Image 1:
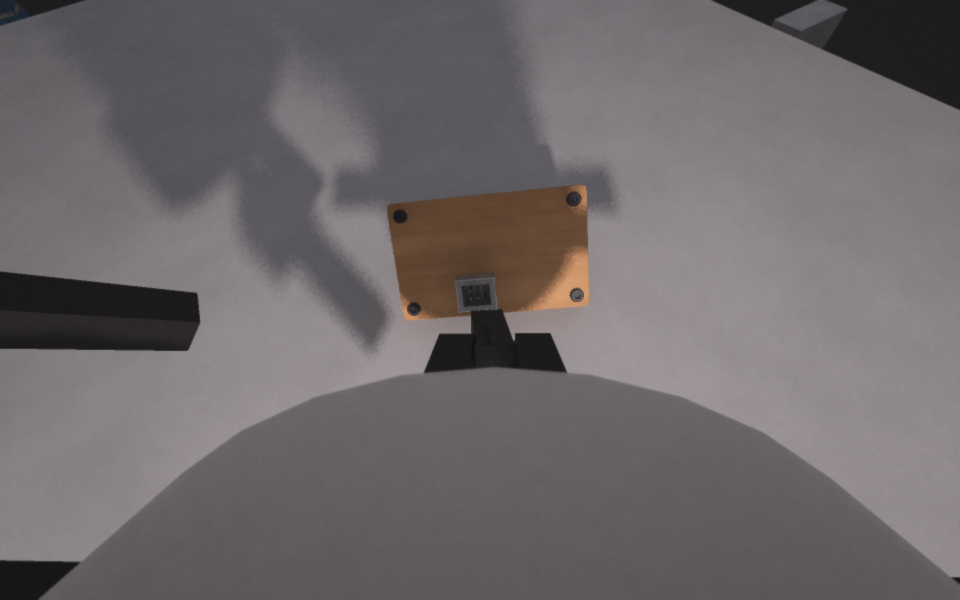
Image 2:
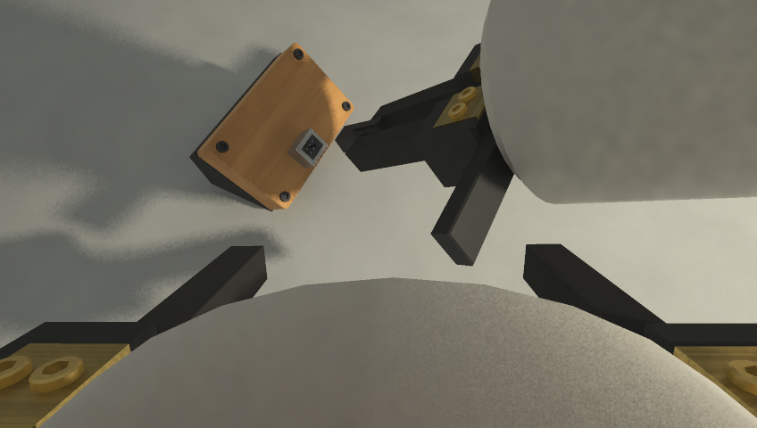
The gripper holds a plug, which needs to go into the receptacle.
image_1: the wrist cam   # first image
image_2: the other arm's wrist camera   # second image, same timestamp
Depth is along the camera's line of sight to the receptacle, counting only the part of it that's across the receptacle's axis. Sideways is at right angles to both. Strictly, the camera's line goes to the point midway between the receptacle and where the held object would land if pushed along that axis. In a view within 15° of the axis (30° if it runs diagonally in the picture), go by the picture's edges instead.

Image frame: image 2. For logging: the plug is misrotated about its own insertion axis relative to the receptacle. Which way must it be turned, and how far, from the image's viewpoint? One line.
counterclockwise 4 degrees
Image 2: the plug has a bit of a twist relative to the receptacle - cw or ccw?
cw
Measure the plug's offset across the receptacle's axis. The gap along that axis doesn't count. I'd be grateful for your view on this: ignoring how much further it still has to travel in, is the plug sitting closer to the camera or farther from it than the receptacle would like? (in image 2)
farther
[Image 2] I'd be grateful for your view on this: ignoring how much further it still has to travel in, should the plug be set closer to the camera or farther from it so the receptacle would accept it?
closer
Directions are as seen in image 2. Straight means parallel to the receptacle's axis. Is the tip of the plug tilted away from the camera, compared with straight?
No
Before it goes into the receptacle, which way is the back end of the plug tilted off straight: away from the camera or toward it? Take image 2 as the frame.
The back end is tilted 11° away from the camera.
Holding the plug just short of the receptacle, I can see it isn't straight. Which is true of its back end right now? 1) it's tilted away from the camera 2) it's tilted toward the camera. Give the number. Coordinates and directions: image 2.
1
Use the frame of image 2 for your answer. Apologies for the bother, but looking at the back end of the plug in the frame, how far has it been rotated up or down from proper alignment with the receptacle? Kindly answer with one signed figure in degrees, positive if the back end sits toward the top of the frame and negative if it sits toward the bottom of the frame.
-4°
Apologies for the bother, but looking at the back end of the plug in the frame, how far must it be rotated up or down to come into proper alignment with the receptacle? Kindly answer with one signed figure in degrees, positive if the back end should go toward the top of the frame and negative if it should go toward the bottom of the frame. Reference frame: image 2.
+4°
